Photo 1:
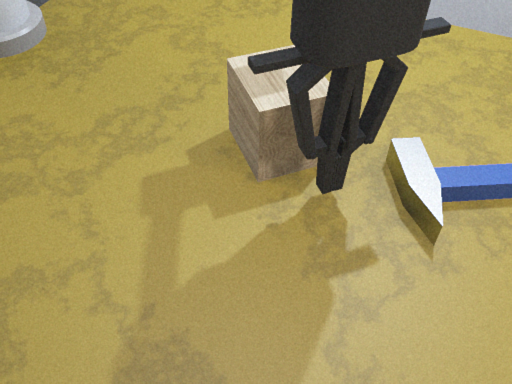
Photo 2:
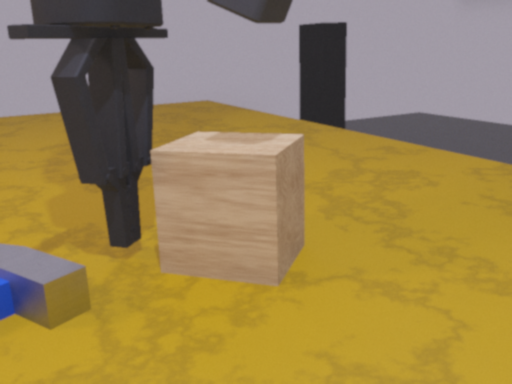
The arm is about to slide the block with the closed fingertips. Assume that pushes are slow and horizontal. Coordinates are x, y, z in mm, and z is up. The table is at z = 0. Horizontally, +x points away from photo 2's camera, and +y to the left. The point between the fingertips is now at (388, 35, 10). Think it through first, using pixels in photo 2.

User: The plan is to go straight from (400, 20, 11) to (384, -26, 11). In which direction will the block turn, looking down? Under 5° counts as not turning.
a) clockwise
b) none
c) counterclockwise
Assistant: Center of mass: (234, 201)
Path: (153, 233) to (225, 240)
The line of the push goes through the center of mass.
That leaves almost no lever to turn it.
Answer: b
